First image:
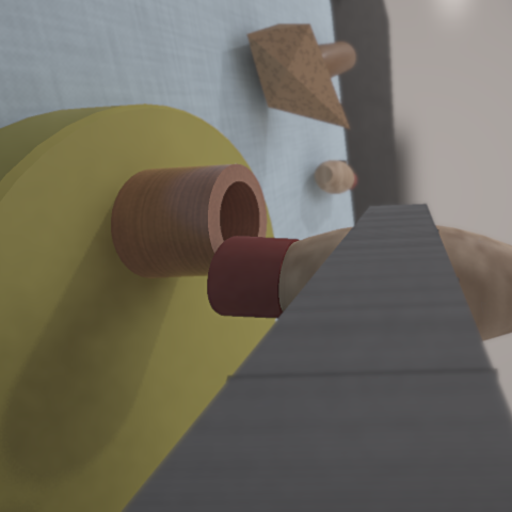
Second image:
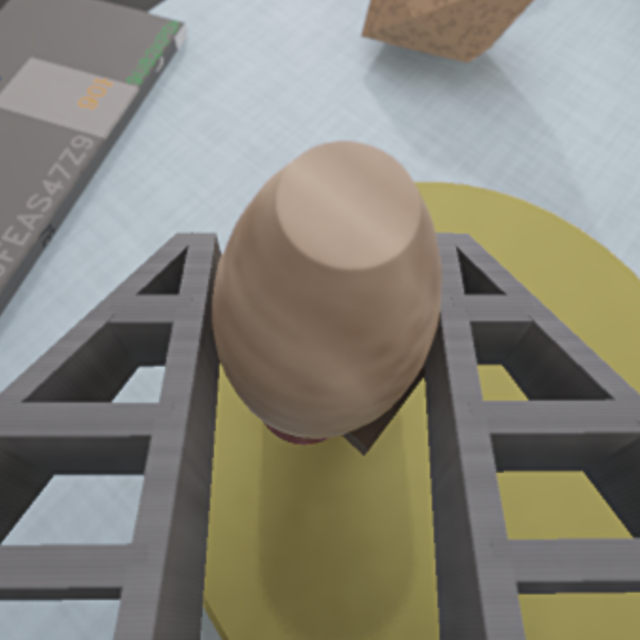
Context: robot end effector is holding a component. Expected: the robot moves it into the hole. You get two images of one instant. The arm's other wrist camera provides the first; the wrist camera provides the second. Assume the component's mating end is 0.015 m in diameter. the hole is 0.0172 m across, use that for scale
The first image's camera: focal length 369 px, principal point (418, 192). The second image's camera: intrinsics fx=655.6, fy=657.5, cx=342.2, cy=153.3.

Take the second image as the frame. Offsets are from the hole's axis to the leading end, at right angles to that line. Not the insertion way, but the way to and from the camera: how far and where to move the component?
15 mm farther from the camera
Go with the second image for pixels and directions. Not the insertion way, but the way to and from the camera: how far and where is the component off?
15 mm too close to the camera
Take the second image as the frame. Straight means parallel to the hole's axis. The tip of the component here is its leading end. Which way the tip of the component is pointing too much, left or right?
It points too much to the left.
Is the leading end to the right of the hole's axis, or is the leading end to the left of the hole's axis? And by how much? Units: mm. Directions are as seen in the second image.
left, 4 mm
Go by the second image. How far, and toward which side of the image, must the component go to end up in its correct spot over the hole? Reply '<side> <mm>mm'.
right 4mm
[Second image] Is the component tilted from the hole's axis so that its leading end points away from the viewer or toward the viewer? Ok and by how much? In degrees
away, 3°
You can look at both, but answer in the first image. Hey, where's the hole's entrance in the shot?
(241, 218)
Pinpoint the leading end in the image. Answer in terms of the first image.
(228, 274)
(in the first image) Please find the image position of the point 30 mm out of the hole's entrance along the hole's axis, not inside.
(373, 212)
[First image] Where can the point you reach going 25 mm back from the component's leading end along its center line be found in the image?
(357, 280)
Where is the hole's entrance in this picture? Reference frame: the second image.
(330, 305)
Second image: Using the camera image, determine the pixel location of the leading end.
(304, 392)
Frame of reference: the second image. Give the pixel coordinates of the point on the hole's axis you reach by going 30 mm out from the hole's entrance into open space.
(333, 213)
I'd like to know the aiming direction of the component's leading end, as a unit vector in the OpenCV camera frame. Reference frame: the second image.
[-0.10, 0.54, 0.83]
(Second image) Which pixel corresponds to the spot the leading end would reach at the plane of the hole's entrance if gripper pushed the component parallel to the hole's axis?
(305, 398)
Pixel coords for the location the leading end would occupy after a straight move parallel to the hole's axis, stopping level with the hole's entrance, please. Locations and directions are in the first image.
(211, 275)
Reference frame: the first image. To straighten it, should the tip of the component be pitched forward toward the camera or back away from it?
The tip should be pitched back away from the camera.
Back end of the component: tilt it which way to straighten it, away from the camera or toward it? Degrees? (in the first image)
Toward the camera, 2°
